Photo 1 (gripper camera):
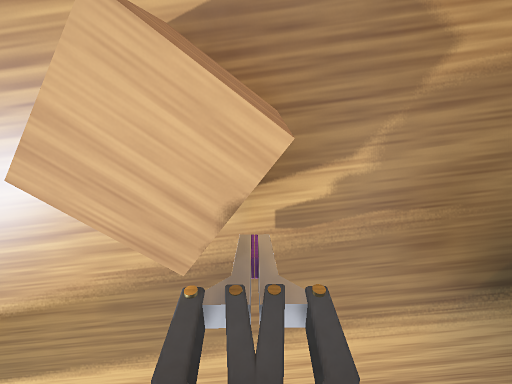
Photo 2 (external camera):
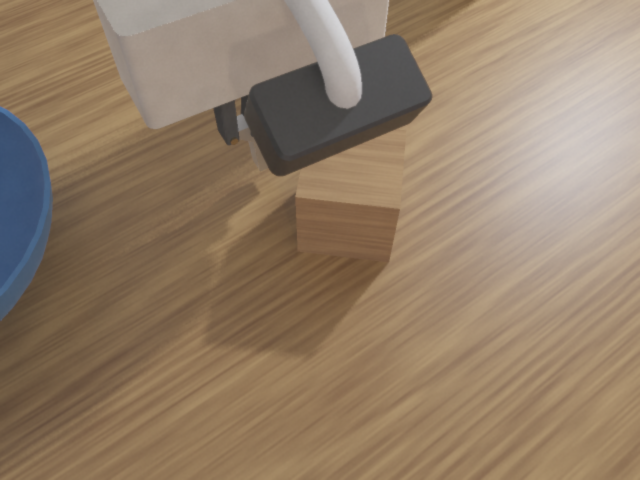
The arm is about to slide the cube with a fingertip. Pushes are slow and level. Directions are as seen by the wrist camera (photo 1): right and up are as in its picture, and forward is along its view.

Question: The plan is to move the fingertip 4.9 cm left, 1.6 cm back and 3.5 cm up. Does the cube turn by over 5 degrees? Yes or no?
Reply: Yes
